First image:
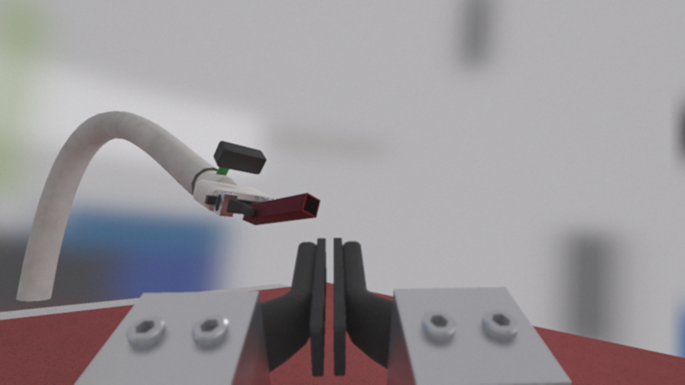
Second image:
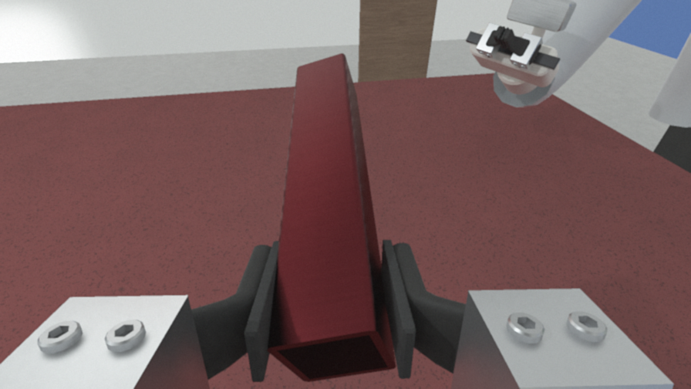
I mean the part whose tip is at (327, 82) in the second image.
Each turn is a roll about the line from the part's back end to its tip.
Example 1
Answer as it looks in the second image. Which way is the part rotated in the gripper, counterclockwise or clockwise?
counterclockwise
